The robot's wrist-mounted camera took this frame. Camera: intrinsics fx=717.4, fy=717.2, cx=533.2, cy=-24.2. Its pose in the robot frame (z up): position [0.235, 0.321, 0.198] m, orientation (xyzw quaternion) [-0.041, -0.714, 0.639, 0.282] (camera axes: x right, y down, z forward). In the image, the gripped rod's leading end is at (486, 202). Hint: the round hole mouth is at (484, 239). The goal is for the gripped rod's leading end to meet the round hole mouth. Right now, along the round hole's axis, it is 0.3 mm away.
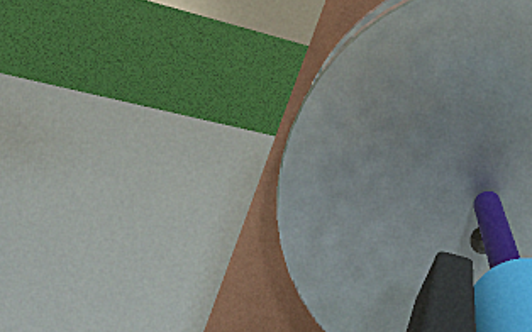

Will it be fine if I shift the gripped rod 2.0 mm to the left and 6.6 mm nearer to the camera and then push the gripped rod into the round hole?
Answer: Not yet. That move goes the wrong way. Tilt the gripped rod's tail end 5 degrees nearer to the camera, pivoting on its leading end. Move the gripped rod 2.0 mm to the left and 6.6 mm further from the camera. Then guide it straight in.
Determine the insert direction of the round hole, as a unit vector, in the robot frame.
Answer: [-0.27, -0.96, 0.00]
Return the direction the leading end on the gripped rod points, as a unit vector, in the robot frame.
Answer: [-0.21, -0.97, 0.07]
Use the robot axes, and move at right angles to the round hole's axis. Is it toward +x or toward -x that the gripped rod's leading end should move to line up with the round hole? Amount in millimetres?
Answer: 2.1 mm -x
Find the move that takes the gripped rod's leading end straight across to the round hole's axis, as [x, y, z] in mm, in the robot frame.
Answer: [-2.1, 0.6, -6.6]
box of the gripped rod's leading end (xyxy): [473, 190, 500, 215]
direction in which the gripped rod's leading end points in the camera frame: [-0.21, -0.17, 0.96]
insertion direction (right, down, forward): [-0.18, -0.09, 0.98]
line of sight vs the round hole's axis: 26 degrees
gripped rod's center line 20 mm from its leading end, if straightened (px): (502, 256)
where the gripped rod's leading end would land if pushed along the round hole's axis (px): (486, 202)
